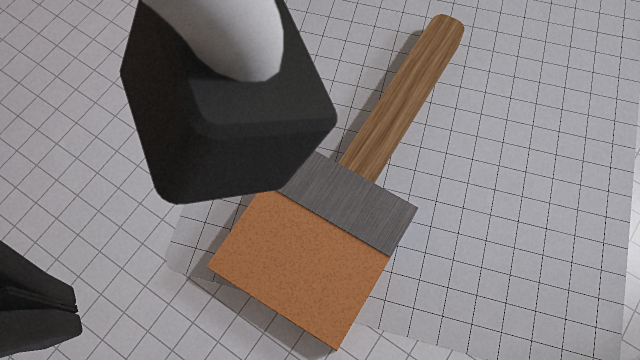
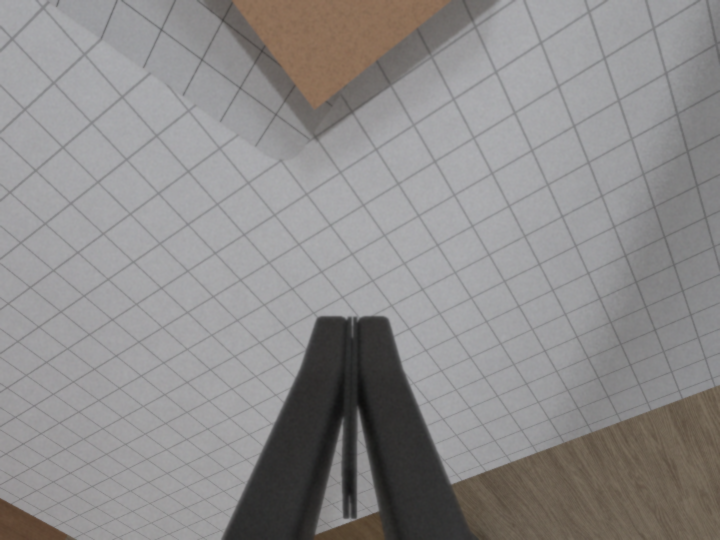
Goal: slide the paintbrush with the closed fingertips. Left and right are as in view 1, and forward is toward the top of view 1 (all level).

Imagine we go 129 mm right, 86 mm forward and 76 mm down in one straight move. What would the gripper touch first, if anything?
The paintbrush
